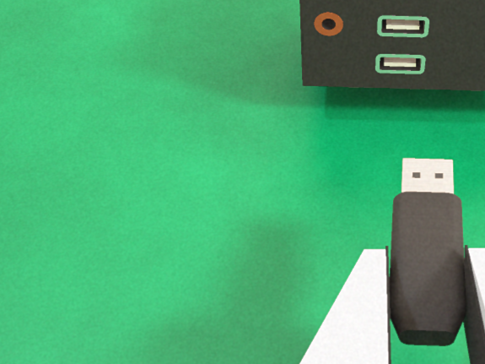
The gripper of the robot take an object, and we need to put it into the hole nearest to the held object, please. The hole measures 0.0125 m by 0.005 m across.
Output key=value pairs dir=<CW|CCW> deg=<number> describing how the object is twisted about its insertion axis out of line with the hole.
dir=CCW deg=3
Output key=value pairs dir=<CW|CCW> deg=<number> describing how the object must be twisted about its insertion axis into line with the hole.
dir=CW deg=3
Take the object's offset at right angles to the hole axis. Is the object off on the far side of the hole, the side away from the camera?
Yes
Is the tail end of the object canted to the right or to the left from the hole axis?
Left
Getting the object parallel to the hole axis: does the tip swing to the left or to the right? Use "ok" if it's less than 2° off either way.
Left
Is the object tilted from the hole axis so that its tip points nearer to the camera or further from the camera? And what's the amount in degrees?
1° further
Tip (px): [427, 164]
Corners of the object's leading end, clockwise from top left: [402, 157], [452, 158], [451, 172], [402, 170]
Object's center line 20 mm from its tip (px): [427, 229]
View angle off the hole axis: 37°
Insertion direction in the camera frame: [-0.02, -0.67, 0.74]
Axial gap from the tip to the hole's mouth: 53 mm
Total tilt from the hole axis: 3°
